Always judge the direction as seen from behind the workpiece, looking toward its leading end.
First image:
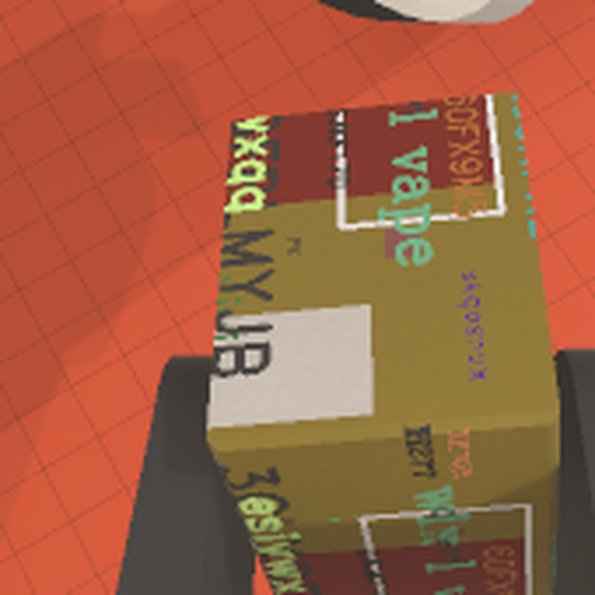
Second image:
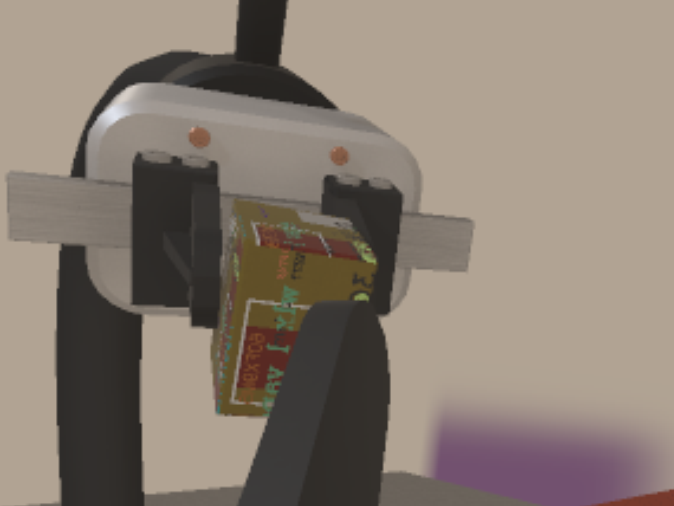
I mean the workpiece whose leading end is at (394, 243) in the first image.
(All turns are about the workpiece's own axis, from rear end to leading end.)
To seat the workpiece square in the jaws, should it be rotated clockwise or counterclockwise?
clockwise
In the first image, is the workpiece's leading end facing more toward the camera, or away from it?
away
